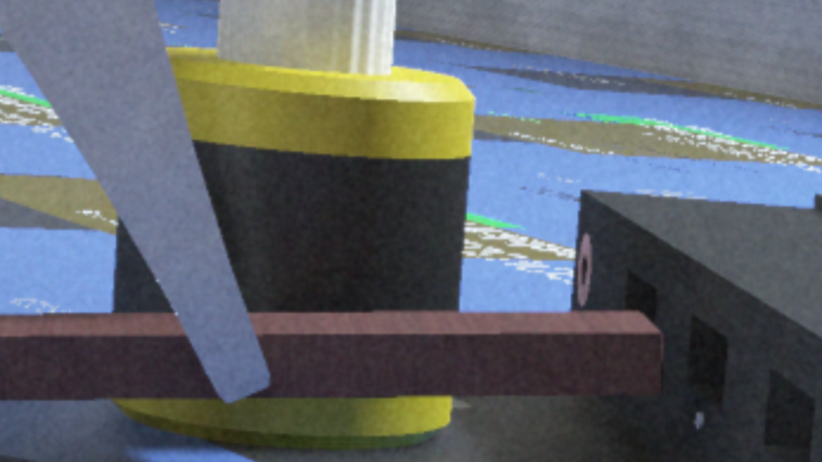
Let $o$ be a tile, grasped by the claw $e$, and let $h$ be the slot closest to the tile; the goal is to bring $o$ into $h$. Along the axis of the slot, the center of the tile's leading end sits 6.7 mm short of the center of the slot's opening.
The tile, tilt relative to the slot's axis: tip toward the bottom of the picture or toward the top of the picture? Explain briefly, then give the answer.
Tip at (651, 351)
50 mm back along its center line: (202, 354)
If it were straight, that would be at (204, 321)
The difference has a component of 33.8 px toward the bottom of the picture
At about 9.09 px/mm, that's 33.8 / 9.09 = 3.7 mm
Its back end leans asin(3.7 / 50) = 4° that way, so its tip points toward the top of the picture
So: Up

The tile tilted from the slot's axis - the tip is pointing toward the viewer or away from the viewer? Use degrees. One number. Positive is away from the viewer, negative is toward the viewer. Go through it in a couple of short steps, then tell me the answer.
If it were straight, the tile would be seen about 79° from end-on
It's seen about 82° from end-on
Its back end leans 82 - 79 = 3° away from the viewer, so its tip points toward the viewer
So: -3

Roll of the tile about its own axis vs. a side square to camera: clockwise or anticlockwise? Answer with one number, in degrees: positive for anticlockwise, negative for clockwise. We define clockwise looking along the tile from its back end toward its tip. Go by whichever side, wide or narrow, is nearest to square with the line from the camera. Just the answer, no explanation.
-8
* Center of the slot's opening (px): (706, 361)
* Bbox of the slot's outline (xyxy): [685, 313, 728, 411]
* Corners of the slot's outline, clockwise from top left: (692, 313), (728, 338), (721, 411), (685, 382)
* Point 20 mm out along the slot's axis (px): (534, 349)
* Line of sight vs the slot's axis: 78°
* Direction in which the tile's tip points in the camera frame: [0.98, -0.02, 0.22]
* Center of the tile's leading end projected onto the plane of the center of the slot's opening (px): (708, 355)
